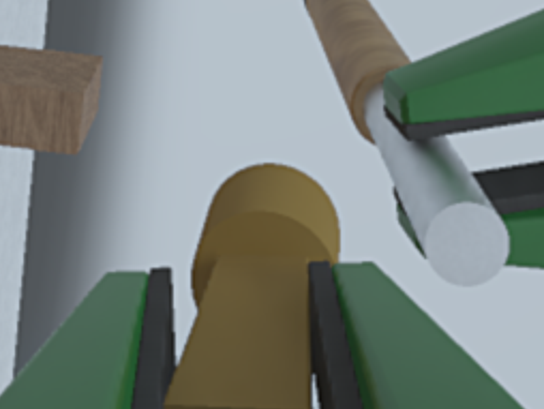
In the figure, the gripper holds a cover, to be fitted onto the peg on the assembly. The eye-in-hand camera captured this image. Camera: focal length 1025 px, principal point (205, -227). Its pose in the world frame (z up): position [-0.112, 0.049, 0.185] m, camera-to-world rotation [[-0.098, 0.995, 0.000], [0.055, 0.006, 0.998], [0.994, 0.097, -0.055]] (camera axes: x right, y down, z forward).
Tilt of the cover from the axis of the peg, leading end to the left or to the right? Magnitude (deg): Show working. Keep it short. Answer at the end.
Leading end at (272, 228)
30 mm back along its center line: (251, 366)
If it were straight, that would be at (290, 359)
The difference has a component of 40.0 px to the left
At about 9.84 px/mm, that's 40.0 / 9.84 = 4.1 mm
Its back end leans asin(4.1 / 30) = 8° that way, so its leading end points to the right
Final answer: right, 8°
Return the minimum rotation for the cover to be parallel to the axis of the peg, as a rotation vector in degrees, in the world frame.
[-7, 0, -2]
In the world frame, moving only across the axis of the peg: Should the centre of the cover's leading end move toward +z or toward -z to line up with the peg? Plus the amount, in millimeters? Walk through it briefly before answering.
Move to the right ≈ 23.4 mm, along [-0.42, 0.05, 0.91]
Move away from the viewer ≈ 10.9 mm, along [0.91, 0.02, 0.42]
z: 23.4 × 0.91 + 10.9 × 0.42 = 25.9 mm
Final answer: +z, 25.9 mm
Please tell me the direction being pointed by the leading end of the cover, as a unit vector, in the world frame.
[-0.04, 1.00, 0.08]
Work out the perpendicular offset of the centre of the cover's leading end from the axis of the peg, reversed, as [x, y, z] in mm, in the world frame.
[0.2, 1.3, 25.7]
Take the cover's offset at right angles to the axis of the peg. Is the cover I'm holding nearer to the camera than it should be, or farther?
It's nearer than it should be.
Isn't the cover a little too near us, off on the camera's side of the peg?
Yes
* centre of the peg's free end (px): (466, 244)
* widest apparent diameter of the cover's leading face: 137 px
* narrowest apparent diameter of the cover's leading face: 127 px
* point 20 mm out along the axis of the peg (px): (511, 326)
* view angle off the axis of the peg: 28°
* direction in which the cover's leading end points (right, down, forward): [0.14, -0.03, 0.99]
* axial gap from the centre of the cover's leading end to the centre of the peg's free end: 1.3 mm
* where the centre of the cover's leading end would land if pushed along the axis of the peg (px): (272, 223)
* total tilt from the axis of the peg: 8°
